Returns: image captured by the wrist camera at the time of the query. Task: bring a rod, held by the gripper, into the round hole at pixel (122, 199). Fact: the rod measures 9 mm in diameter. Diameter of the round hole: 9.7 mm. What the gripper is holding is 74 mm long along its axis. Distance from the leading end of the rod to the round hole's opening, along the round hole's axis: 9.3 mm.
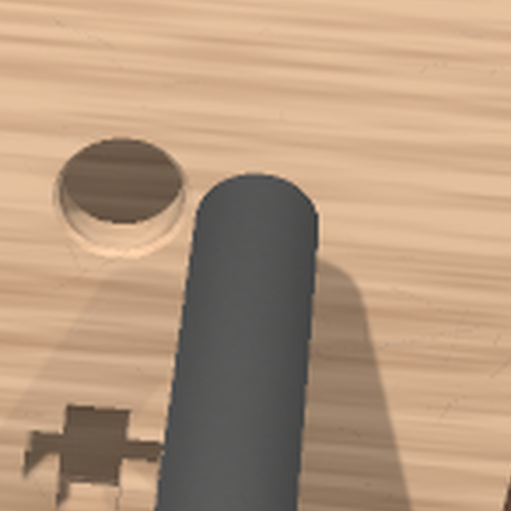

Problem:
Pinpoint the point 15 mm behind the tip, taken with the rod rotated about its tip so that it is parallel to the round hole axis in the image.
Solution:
[261, 345]
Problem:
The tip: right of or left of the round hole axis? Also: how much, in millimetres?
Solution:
10.0 mm right
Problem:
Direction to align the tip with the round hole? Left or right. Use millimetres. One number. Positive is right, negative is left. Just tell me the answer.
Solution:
-10.0
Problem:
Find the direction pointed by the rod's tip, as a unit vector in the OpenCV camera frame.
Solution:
[0.13, -0.70, 0.70]
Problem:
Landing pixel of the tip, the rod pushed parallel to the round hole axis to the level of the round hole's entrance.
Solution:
[253, 157]
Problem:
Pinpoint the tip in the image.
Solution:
[256, 225]
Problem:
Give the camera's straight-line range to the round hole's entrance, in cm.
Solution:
18.6 cm
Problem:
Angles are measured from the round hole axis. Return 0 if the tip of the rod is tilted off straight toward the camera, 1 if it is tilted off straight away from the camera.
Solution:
0
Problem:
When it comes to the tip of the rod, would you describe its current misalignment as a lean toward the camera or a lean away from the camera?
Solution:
Toward
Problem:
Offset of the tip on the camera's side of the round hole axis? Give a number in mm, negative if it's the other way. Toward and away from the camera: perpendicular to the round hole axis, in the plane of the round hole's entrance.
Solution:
3.5
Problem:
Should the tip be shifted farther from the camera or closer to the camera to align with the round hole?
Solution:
farther
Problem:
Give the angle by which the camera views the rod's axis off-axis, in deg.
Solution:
36.4
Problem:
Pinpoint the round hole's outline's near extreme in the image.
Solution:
[120, 144]
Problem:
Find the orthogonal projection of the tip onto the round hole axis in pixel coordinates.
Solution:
[119, 267]
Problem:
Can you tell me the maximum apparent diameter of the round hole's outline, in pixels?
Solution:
126
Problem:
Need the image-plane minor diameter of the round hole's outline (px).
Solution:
108
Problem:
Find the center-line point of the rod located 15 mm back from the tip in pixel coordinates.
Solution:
[242, 357]
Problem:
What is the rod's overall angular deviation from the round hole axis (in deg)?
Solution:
6.4
